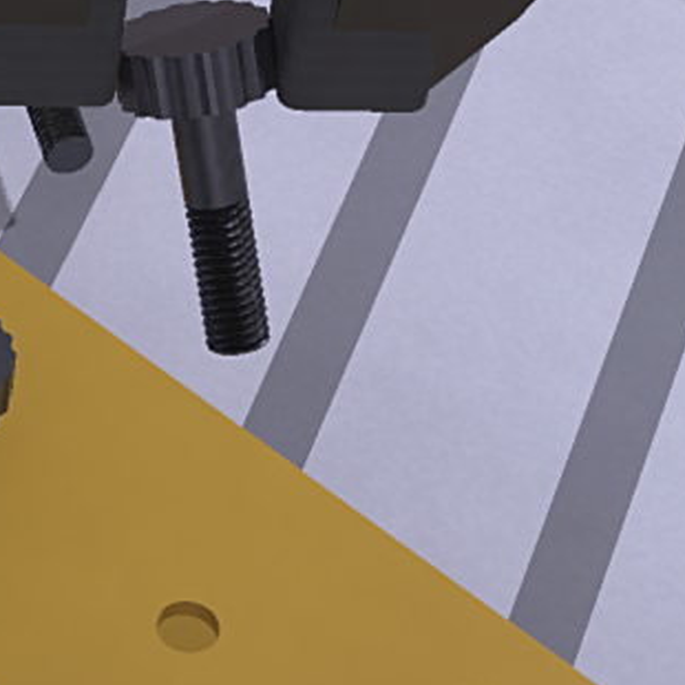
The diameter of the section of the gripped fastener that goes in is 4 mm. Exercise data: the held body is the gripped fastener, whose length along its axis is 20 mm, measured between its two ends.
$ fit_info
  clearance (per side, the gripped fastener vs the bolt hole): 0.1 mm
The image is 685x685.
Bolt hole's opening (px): (187, 626)
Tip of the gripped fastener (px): (238, 342)
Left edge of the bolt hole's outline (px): (155, 621)
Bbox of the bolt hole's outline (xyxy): [155, 601, 220, 652]
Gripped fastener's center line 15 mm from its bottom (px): (202, 111)
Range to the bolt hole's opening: 25.0 cm
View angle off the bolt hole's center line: 38°
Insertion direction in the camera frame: [-0.05, 0.64, 0.77]
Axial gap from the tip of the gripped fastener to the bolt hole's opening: 28 mm
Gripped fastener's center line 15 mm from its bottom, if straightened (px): (270, 169)
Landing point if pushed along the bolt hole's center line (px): (187, 626)
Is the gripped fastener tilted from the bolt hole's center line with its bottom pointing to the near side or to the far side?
Near side
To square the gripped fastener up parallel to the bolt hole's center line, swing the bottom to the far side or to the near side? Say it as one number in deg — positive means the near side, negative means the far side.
-23
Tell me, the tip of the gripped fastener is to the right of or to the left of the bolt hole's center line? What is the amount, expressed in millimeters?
0 mm
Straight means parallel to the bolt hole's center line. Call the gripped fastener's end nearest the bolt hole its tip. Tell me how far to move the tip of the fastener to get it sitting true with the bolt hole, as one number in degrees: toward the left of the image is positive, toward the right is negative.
17°
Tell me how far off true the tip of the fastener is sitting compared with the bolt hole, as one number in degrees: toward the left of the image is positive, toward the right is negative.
-17°
